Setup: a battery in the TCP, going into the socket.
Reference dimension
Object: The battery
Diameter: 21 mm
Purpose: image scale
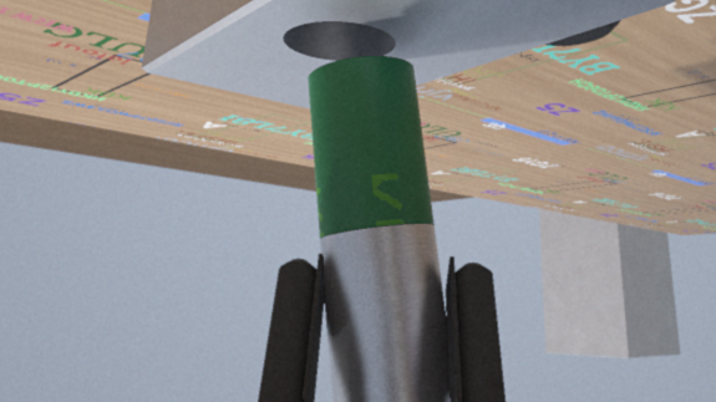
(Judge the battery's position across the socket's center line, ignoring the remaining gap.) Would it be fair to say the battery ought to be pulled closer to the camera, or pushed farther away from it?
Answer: pulled
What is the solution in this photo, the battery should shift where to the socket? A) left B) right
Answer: A
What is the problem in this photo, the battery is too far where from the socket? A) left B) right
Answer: B
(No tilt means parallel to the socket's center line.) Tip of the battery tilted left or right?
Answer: Left
